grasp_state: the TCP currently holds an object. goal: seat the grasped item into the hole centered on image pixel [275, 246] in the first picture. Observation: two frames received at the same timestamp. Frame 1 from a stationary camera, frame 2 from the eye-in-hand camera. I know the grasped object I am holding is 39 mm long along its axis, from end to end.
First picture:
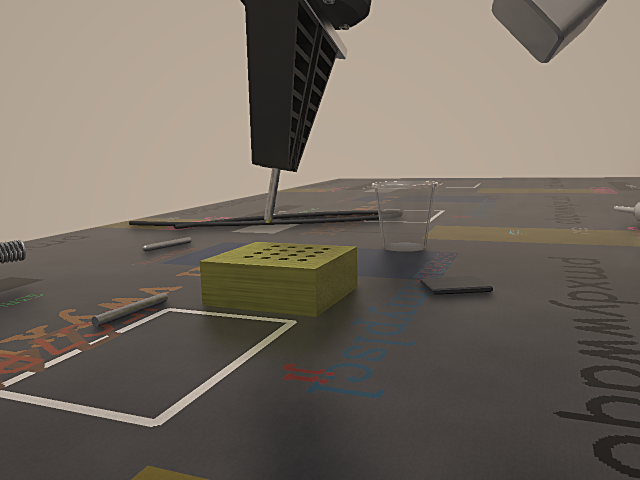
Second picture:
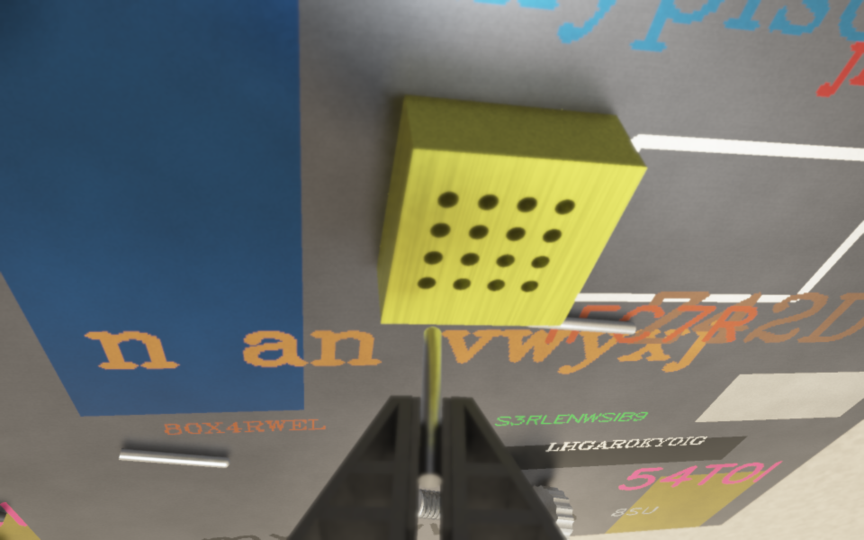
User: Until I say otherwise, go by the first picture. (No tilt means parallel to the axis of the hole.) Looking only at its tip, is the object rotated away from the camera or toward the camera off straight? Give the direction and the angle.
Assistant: Toward the camera, 4°
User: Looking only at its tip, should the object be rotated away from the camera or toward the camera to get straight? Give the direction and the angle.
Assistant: Away from the camera, 4°
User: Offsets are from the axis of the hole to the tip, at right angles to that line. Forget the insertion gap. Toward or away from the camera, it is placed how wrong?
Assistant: Too far away from the camera
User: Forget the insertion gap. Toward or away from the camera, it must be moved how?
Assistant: Toward the camera
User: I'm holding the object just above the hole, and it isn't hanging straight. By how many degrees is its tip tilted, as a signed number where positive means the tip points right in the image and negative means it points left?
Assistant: -11°
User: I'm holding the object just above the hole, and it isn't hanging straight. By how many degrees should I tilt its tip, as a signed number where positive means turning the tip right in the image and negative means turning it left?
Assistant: 11°
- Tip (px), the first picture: [267, 223]
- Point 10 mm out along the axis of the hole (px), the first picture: [274, 225]
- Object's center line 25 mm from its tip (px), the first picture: [276, 171]
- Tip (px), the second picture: [432, 329]
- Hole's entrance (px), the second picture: [426, 283]
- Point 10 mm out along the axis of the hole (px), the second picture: [431, 316]
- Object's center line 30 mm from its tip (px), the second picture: [430, 438]
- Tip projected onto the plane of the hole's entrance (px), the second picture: [427, 292]
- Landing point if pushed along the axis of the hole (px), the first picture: [268, 246]
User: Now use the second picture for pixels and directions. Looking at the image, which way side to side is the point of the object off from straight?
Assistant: Right
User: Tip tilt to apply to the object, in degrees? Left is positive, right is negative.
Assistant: +7°
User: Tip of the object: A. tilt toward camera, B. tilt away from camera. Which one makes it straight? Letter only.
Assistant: A
